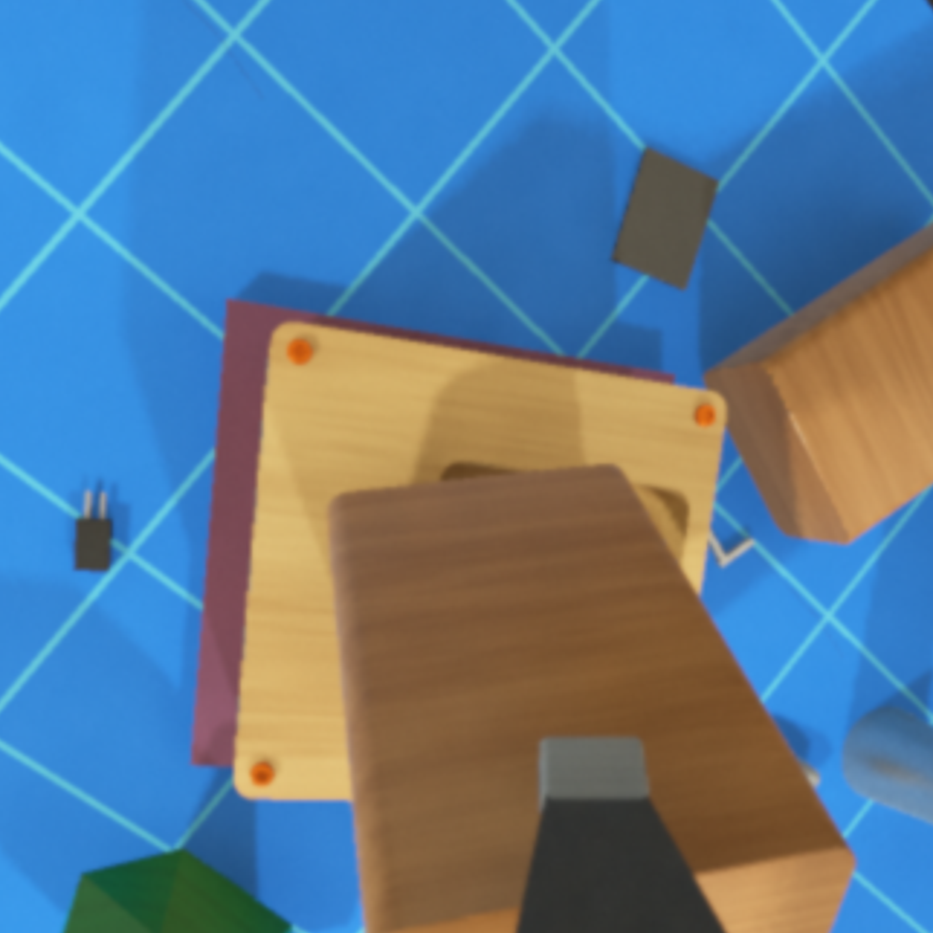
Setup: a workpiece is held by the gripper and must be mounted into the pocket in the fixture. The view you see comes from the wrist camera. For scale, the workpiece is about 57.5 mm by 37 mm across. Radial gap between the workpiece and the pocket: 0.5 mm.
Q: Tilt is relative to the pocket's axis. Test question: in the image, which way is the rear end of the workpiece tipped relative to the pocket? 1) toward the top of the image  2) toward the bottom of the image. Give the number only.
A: 2
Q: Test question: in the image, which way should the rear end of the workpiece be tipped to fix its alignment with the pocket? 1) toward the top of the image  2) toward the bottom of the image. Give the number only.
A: 1
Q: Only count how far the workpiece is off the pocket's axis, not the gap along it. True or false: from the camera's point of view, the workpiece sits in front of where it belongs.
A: True
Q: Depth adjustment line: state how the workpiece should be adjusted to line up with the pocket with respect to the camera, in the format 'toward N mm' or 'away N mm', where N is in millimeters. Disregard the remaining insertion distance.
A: away 21.6 mm
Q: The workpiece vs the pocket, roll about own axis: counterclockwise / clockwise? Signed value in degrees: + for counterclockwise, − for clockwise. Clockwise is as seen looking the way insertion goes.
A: +14
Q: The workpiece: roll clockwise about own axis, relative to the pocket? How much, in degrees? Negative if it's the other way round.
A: -14
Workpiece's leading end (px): (481, 557)
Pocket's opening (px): (561, 560)
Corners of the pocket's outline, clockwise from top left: (441, 457), (692, 490), (669, 653), (422, 635)
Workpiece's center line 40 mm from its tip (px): (525, 696)
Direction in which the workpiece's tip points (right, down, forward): [-0.21, -0.61, 0.76]
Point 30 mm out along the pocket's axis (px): (612, 576)
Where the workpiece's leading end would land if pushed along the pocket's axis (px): (464, 550)
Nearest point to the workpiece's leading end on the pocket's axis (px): (586, 568)
